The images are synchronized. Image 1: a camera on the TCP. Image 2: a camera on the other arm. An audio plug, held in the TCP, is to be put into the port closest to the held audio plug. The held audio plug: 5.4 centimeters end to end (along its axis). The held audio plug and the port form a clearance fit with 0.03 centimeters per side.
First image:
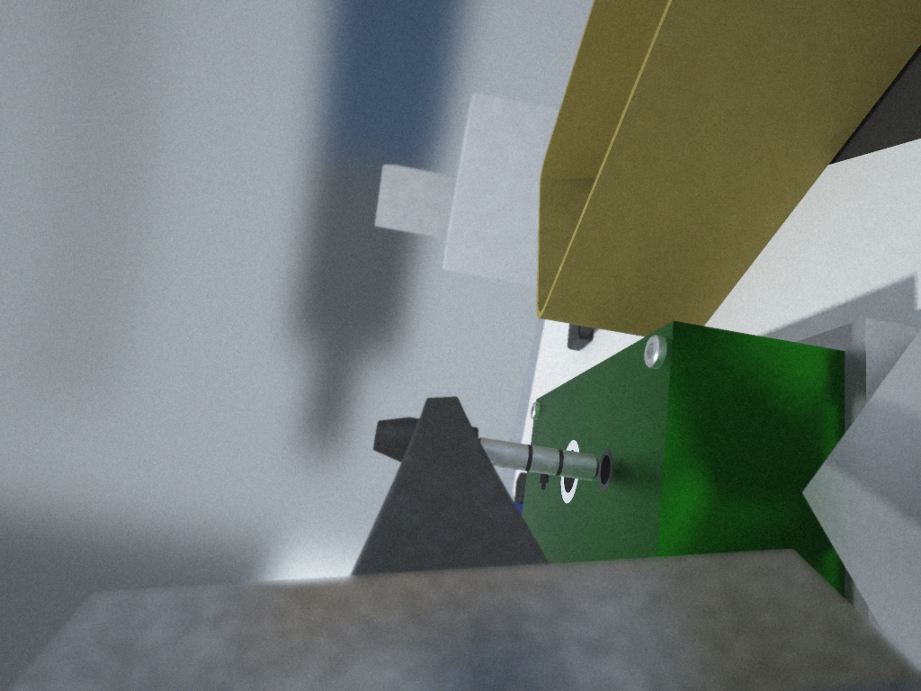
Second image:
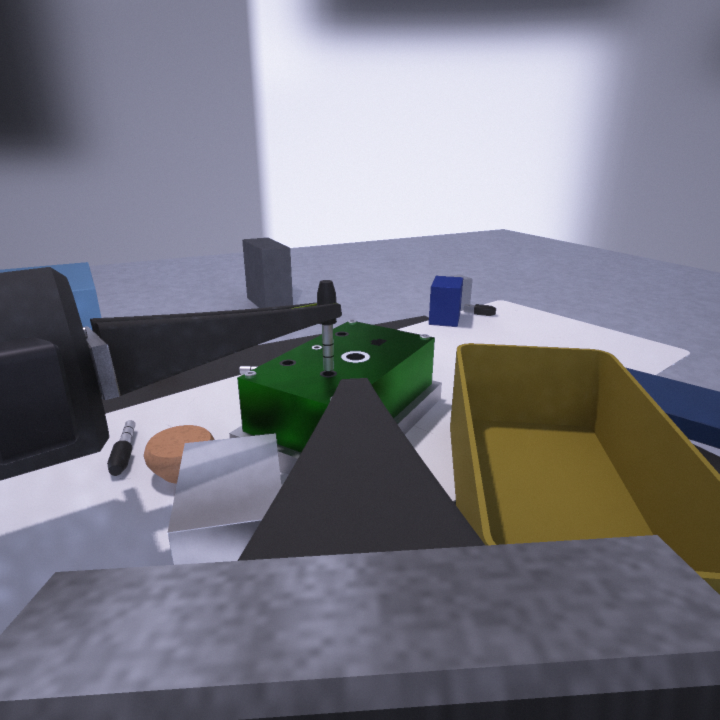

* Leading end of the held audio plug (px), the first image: (596, 468)
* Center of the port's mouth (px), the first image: (605, 470)
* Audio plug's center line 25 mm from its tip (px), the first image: (494, 452)
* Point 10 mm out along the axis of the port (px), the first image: (565, 463)
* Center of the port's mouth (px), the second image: (328, 373)
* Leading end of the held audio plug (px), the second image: (328, 370)
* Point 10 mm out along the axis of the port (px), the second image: (328, 358)
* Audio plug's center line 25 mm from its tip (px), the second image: (327, 330)
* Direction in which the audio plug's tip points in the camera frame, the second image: [-0.01, 0.92, 0.38]
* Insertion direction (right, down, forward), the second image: [-0.01, 0.92, 0.39]
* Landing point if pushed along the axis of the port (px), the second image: (328, 373)
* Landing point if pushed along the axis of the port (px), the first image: (605, 469)
